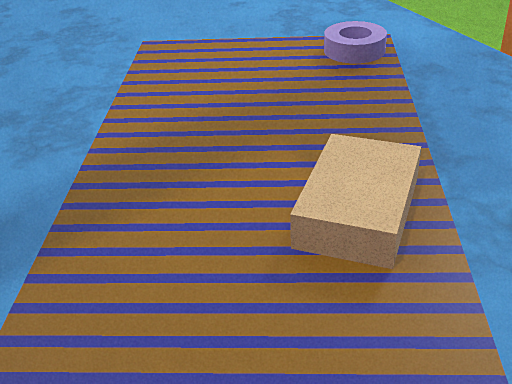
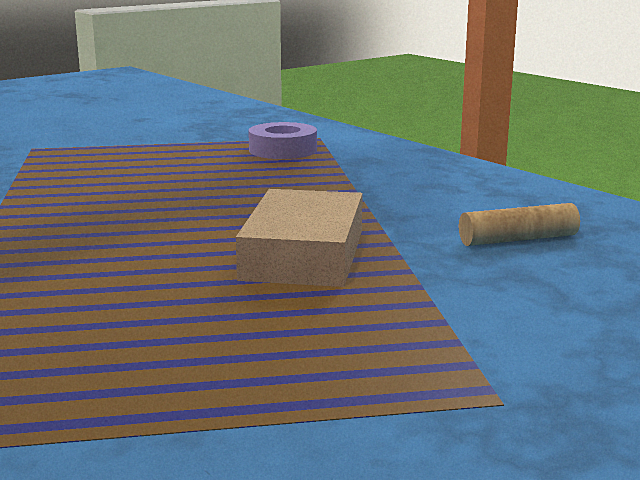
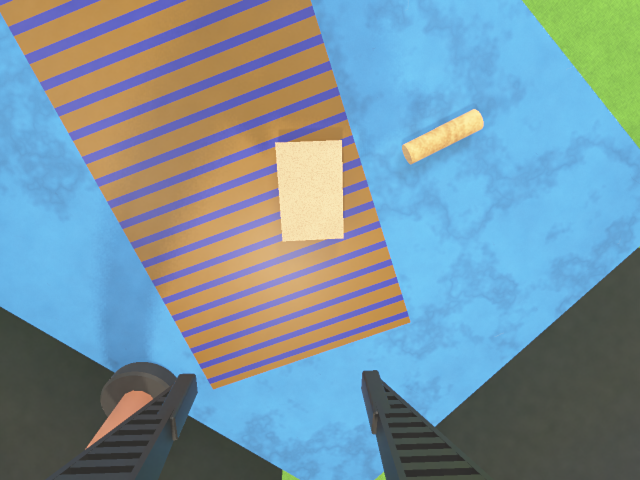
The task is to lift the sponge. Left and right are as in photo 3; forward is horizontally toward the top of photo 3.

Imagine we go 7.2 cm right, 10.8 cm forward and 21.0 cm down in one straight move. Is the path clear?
No
